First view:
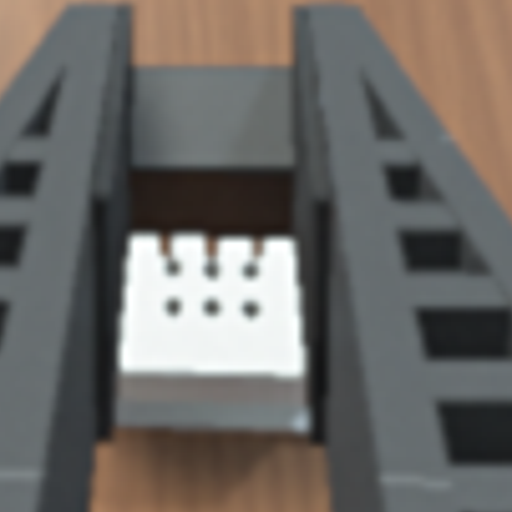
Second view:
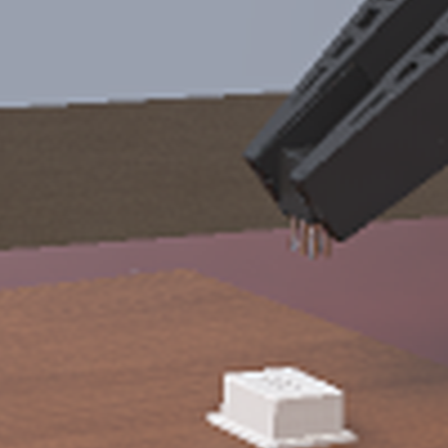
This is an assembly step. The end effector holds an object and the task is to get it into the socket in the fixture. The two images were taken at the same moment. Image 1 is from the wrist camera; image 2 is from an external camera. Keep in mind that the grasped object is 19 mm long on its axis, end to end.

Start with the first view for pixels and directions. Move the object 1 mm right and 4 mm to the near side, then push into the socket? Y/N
No. That move goes the wrong way. Tilt the object's top 3.2 deg right, pivoting on its leading end. Shift the object 1 mm right and 4 mm to the far side. Then slide it straight in.
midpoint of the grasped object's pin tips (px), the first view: (211, 229)
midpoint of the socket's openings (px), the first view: (212, 289)
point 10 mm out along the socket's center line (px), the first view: (218, 249)
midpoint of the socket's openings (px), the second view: (283, 382)
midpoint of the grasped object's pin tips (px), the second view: (310, 252)
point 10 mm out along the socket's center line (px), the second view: (285, 331)
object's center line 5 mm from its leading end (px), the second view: (311, 227)
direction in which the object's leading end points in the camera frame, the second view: [-0.03, 0.98, 0.19]
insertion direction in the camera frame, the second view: [-0.03, 0.99, 0.13]
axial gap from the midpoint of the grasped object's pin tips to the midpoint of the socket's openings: 25 mm
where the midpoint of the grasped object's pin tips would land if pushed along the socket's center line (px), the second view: (305, 382)
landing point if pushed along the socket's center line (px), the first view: (196, 333)
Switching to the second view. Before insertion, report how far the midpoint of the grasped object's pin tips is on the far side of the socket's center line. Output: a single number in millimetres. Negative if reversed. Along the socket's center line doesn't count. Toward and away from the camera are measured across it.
1
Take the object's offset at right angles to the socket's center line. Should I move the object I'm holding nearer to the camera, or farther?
I should move it nearer.
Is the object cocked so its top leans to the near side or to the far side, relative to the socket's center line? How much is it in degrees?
near side, 3.5 deg
